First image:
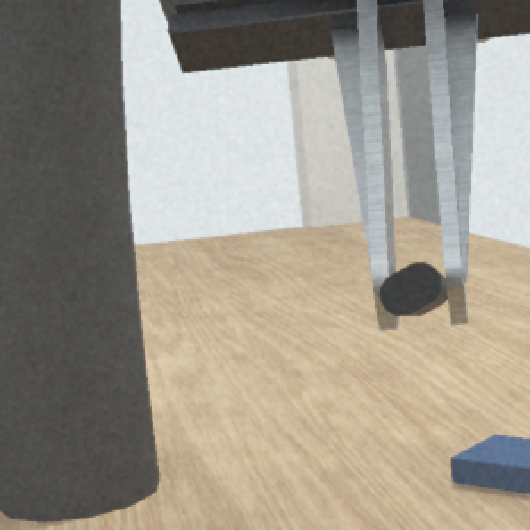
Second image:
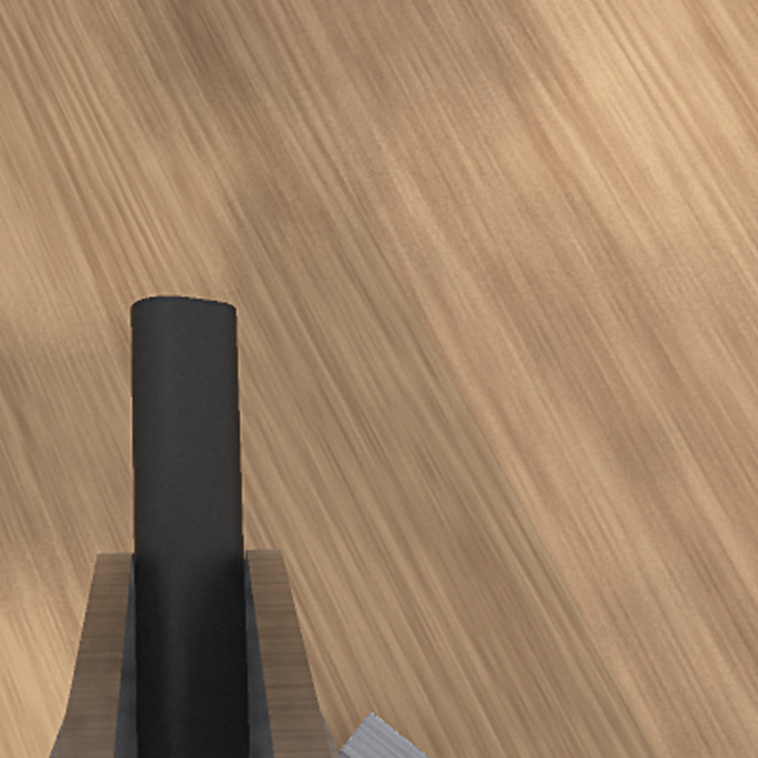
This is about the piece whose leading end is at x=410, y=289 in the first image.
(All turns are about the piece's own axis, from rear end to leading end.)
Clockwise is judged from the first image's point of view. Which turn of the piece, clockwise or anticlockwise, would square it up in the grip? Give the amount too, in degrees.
24 degrees clockwise
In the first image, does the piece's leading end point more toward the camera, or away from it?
Toward
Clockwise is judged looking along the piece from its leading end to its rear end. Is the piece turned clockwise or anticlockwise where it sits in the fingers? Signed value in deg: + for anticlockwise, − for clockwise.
24
